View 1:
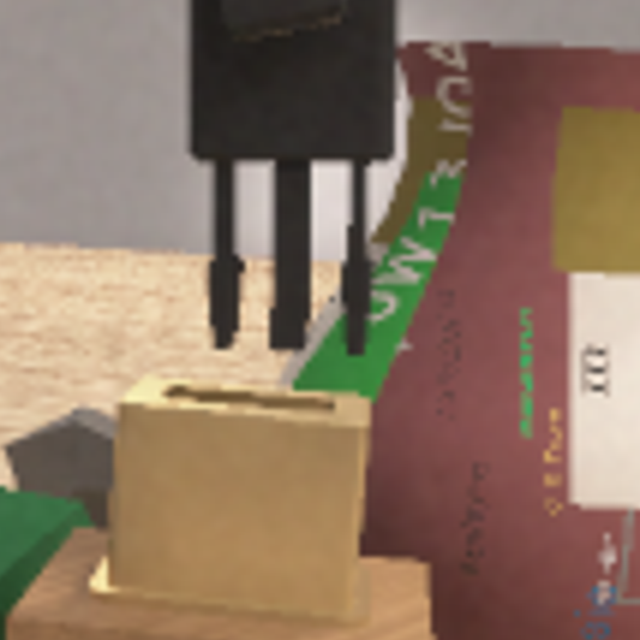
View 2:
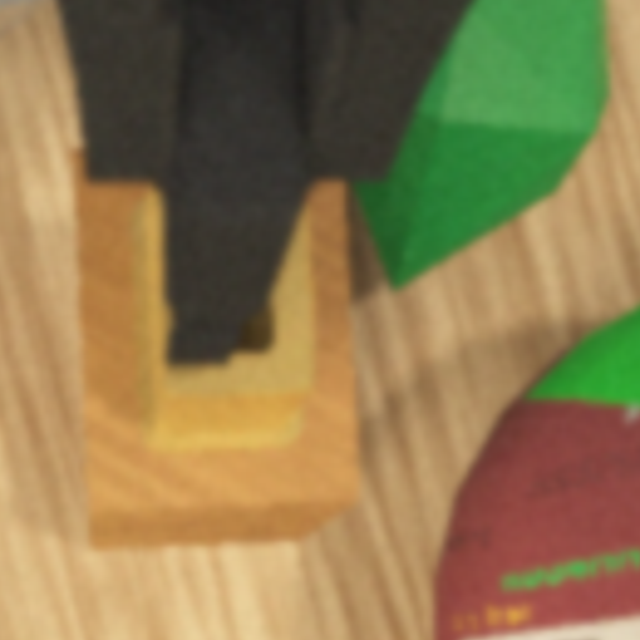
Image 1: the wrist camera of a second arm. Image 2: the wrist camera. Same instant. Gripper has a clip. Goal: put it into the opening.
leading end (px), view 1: (290, 348)
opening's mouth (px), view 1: (248, 399)
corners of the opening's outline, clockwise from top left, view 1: (169, 384), (335, 399), (332, 414), (158, 398)
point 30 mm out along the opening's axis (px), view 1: (266, 155)
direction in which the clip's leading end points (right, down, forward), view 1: [0.00, 0.99, 0.14]
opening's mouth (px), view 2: (235, 264)
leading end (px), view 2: (196, 287)
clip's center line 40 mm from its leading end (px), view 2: (235, 95)
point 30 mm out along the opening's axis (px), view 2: (270, 156)
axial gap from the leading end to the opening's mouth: 8 mm
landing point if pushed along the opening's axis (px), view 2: (191, 308)
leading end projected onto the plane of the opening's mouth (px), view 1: (285, 411)
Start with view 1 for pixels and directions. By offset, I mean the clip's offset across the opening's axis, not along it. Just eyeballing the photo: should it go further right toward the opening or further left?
It should go further left.
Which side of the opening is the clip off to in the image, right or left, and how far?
Right, 5 mm
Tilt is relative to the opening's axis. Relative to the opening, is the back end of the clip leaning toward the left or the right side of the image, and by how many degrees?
Toward the left side, 3.7 degrees
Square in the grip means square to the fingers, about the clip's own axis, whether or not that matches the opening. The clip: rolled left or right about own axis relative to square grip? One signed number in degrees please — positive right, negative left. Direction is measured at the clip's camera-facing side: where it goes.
0.0
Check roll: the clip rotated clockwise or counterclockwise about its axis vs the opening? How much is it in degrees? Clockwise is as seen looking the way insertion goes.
clockwise, 2.0°
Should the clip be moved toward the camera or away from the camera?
away from the camera
